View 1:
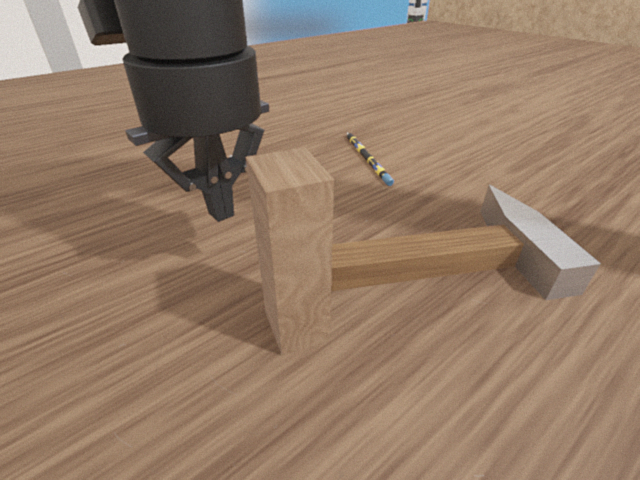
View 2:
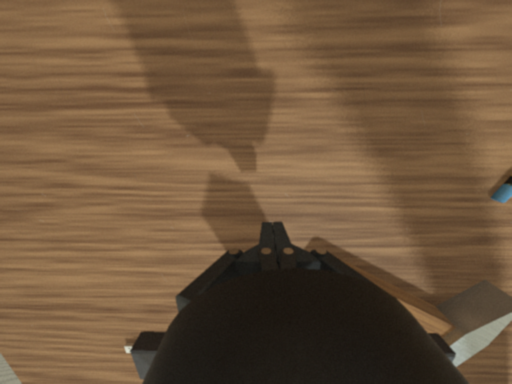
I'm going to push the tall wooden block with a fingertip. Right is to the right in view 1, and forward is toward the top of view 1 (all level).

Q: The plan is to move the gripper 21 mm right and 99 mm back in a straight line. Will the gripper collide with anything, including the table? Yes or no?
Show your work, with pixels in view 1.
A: Path of the gripper's tip: (221, 214) to (222, 320)
Height above the table: 48 mm to 48 mm
After 57 mm, a finger hits the tall wooden block at (252, 209).
Answer: Yes
